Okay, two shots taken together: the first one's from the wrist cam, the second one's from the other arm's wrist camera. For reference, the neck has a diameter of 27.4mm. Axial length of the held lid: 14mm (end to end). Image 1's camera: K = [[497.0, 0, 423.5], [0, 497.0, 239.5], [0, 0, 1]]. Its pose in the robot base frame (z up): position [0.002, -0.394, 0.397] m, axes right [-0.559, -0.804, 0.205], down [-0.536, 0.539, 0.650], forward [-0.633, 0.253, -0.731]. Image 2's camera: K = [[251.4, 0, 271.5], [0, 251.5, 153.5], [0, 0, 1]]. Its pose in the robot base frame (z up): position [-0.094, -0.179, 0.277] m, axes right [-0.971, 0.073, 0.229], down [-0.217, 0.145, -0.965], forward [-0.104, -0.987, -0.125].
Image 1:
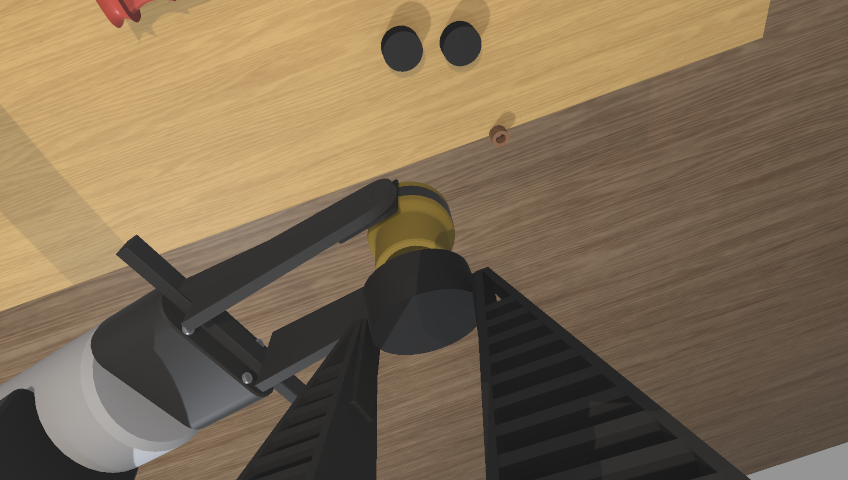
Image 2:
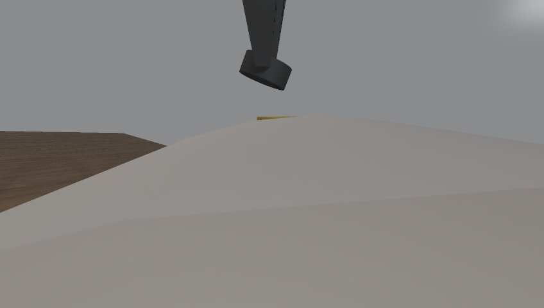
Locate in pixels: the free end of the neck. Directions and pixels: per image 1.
[415, 274]
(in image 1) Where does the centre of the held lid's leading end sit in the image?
[416, 284]
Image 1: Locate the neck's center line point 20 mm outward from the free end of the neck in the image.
[419, 311]
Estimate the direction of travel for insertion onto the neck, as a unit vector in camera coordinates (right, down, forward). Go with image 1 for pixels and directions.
[-0.07, -0.51, 0.86]
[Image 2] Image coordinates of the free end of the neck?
[278, 116]
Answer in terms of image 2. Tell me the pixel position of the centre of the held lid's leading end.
[261, 81]
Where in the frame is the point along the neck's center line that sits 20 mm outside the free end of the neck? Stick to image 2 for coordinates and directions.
[278, 84]
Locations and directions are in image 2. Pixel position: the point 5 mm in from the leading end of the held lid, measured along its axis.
[264, 73]
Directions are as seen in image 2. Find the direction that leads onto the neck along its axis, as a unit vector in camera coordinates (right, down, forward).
[0.00, 0.99, 0.15]
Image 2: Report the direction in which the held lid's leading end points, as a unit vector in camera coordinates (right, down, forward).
[-0.37, 0.92, 0.14]
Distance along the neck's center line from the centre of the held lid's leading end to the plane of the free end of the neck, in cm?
2.28 cm
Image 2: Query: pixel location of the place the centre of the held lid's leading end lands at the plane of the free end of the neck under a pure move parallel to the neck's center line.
[261, 116]
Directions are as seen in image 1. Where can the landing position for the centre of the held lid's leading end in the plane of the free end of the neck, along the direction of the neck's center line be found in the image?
[412, 243]
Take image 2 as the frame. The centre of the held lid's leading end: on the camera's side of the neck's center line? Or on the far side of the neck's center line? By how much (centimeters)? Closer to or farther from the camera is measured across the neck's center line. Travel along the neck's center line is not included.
Far side, 0.59 cm
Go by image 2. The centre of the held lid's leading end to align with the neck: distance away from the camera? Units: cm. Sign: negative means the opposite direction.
-0.59
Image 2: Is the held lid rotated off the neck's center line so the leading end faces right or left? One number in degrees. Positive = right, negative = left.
-21
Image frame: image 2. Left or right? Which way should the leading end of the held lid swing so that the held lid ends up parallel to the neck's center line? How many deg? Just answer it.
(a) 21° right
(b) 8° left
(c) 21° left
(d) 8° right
a
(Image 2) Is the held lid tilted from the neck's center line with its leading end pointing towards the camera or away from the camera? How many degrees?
Away, 1°
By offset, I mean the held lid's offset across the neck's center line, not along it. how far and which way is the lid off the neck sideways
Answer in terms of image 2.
10.7 mm left
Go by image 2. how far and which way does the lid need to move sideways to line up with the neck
10.7 mm right
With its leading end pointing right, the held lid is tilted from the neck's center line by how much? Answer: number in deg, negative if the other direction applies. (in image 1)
-9
